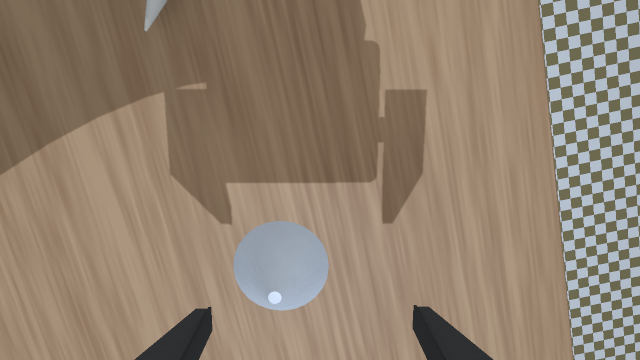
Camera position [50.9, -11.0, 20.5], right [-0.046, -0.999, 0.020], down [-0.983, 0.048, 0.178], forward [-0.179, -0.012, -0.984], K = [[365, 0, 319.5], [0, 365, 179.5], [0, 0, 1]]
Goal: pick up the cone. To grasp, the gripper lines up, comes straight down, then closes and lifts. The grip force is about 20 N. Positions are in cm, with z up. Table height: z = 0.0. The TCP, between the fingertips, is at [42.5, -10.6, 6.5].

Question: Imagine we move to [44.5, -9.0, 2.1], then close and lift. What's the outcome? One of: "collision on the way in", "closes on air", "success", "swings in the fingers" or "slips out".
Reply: closes on air

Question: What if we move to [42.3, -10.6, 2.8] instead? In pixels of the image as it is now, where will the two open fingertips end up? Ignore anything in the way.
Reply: [232, 282] and [393, 281]

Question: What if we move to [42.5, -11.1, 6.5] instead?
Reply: [224, 318] and [424, 316]
